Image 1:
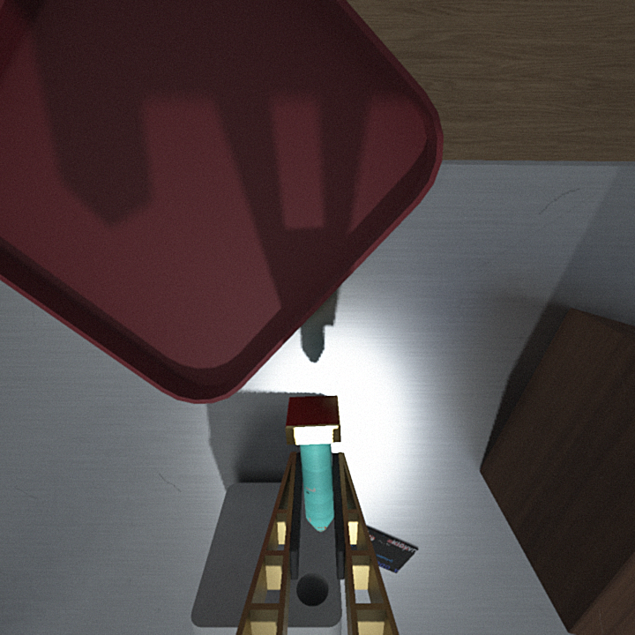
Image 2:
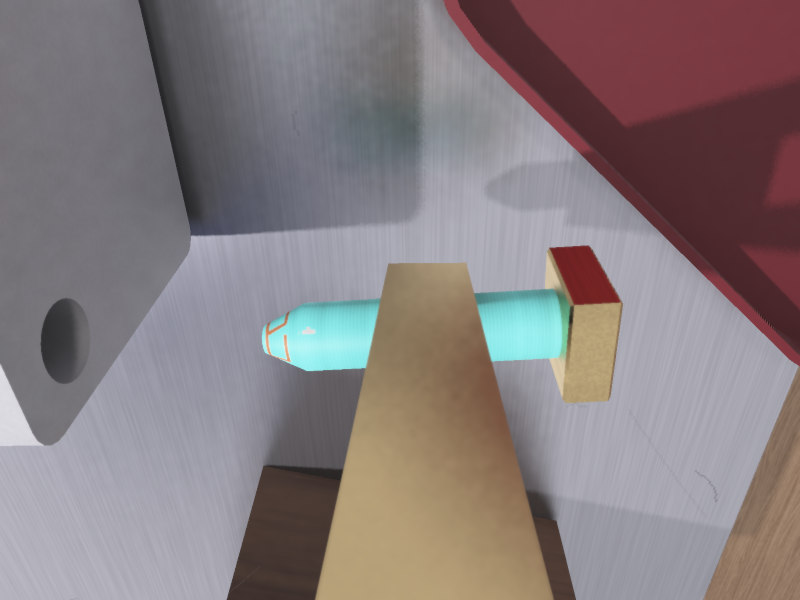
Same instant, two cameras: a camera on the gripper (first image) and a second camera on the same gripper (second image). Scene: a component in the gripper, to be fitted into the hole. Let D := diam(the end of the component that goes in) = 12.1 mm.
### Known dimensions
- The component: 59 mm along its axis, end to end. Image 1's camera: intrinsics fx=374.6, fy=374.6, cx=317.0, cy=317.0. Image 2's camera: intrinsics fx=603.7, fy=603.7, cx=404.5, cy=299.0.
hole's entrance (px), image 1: (312, 589)
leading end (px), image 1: (320, 526)
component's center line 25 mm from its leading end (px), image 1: (317, 480)
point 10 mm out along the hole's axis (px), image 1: (312, 573)
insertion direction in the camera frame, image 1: [0.00, 0.94, 0.35]
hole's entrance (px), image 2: (67, 340)
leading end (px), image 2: (266, 339)
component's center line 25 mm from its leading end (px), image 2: (406, 331)
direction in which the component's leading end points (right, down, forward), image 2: [-1.00, 0.06, 0.05]
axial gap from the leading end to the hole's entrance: 32 mm
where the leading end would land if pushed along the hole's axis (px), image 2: (87, 341)
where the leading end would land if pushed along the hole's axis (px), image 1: (320, 577)
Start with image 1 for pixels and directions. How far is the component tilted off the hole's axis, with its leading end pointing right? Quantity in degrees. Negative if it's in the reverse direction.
3
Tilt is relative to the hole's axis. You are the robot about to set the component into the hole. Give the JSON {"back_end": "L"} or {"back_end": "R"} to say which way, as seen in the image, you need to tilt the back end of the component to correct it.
{"back_end": "R"}
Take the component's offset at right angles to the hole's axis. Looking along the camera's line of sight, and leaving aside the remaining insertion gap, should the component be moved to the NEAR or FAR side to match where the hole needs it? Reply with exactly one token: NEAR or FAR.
NEAR
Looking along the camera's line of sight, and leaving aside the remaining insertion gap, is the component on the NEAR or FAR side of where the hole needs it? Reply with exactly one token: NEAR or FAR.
FAR
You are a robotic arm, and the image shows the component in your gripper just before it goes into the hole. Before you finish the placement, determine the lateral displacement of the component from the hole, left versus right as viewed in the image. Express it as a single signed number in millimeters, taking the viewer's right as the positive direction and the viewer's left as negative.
+4 mm
